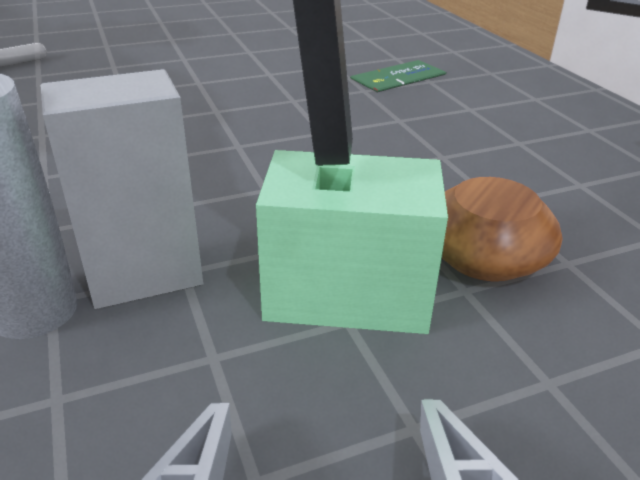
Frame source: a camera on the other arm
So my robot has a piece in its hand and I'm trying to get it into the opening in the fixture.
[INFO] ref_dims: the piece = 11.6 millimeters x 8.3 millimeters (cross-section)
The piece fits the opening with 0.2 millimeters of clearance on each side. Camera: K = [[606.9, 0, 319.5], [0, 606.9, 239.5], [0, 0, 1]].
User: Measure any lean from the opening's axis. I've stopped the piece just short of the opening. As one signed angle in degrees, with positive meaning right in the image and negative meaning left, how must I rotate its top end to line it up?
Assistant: 7°
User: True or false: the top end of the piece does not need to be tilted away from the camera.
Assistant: False
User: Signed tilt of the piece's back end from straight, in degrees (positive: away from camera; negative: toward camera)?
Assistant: -4°
